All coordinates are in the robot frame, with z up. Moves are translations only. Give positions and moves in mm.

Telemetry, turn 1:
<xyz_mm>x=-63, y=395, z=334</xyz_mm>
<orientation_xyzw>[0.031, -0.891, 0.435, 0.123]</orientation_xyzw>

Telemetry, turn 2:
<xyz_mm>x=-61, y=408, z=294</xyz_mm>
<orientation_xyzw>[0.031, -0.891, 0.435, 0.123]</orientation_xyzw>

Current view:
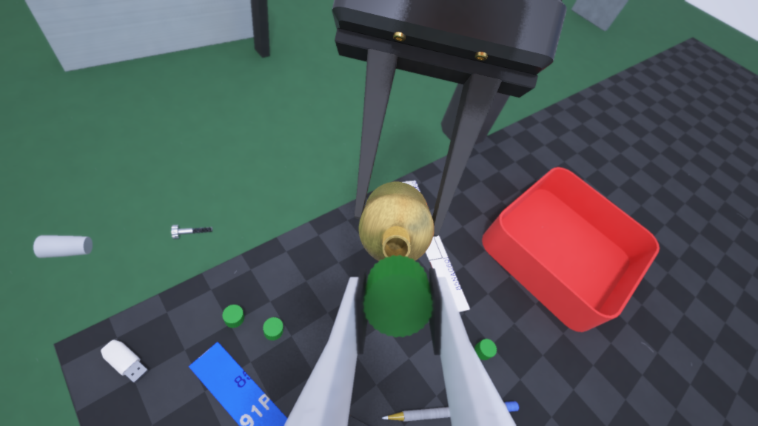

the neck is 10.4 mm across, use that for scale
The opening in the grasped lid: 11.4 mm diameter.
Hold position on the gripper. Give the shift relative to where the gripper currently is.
x=0, y=0, z=0
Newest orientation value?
[0.031, -0.891, 0.435, 0.123]
